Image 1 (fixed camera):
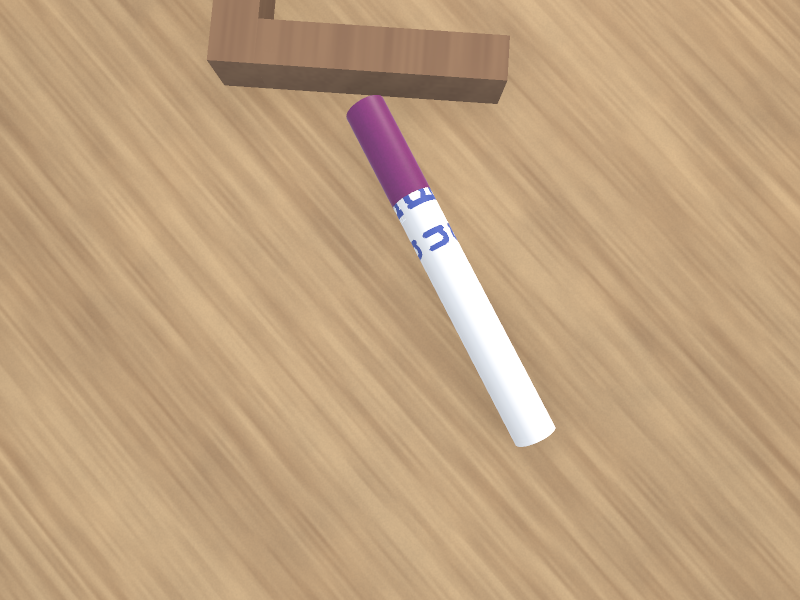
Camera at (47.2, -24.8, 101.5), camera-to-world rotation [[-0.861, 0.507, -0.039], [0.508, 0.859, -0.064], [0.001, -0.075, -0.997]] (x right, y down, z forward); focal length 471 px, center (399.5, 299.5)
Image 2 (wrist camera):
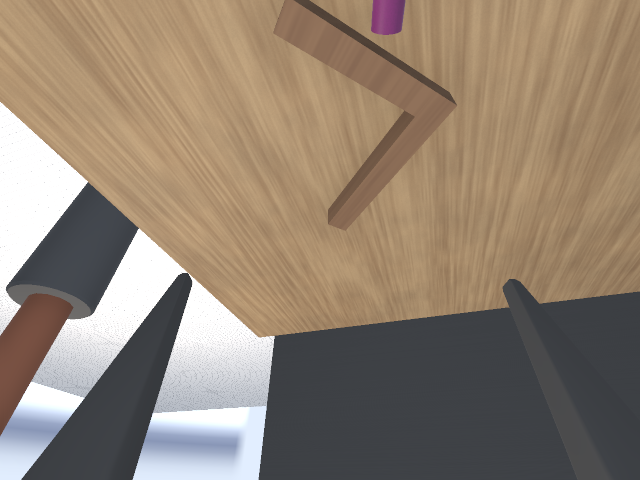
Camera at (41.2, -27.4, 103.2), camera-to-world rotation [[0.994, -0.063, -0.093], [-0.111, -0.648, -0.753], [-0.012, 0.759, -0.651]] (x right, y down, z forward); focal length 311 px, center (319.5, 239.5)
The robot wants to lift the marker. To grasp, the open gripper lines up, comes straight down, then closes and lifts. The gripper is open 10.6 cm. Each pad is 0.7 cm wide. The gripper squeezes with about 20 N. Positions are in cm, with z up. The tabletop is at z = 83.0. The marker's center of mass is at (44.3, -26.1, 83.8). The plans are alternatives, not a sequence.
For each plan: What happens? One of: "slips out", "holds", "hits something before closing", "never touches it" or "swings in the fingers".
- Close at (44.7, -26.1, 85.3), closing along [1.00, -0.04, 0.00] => never touches it
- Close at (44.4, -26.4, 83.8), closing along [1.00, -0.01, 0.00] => holds
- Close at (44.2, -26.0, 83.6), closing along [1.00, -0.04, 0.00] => holds
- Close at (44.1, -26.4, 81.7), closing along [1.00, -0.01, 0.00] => hits something before closing
